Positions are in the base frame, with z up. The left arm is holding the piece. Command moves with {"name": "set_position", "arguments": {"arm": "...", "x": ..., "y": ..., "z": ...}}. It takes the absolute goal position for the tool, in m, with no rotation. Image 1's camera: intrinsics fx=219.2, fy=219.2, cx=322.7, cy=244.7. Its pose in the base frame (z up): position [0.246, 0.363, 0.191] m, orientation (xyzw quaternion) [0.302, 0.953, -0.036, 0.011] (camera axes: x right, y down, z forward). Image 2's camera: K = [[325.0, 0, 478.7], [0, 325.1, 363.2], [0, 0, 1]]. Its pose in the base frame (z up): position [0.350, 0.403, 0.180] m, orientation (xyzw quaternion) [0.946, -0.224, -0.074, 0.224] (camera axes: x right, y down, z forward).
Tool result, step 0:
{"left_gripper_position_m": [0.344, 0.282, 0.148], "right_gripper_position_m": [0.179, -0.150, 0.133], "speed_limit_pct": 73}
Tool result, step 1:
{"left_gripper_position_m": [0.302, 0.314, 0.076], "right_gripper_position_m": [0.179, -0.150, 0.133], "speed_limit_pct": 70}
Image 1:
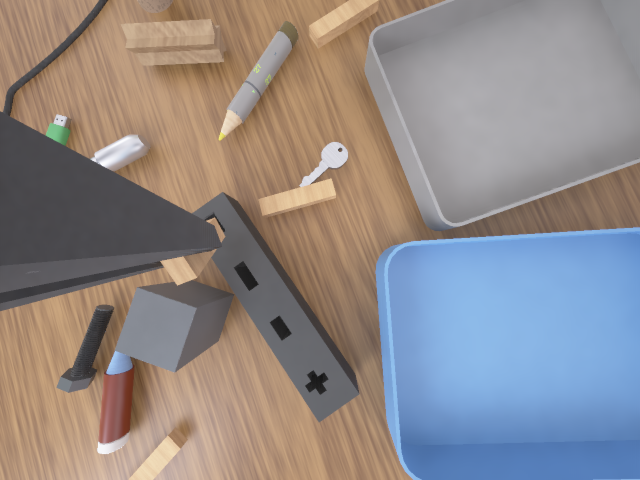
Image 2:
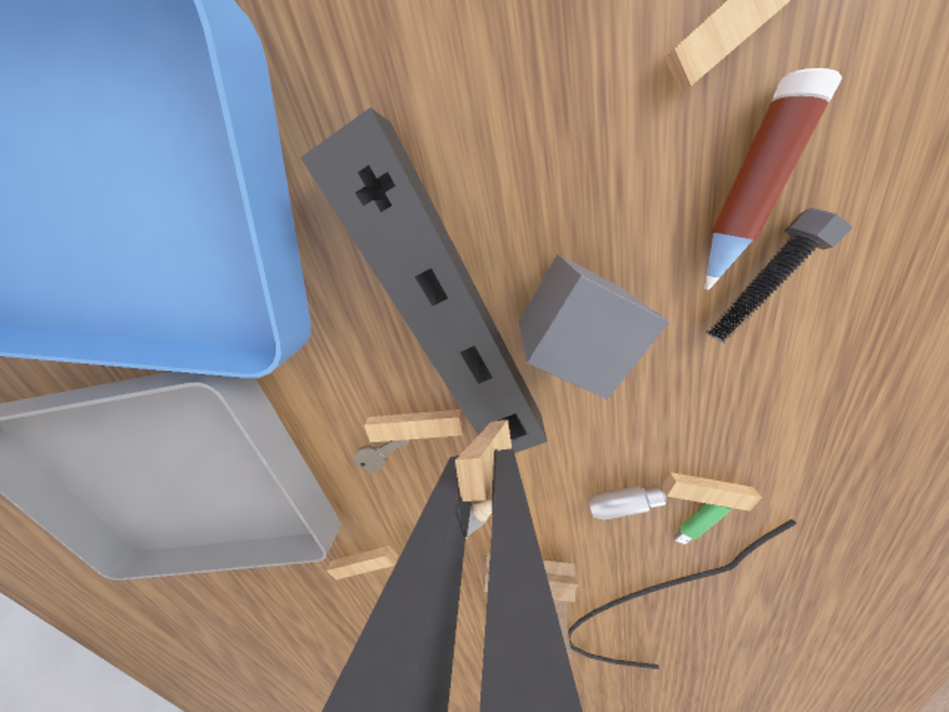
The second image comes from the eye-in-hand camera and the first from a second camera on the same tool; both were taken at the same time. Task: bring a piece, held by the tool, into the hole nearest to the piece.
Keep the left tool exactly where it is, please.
{"name": "set_position", "arguments": {"arm": "left", "x": 0.302, "y": 0.314, "z": 0.076}}
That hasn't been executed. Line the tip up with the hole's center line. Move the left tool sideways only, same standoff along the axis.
{"name": "set_position", "arguments": {"arm": "left", "x": 0.306, "y": 0.306, "z": 0.076}}
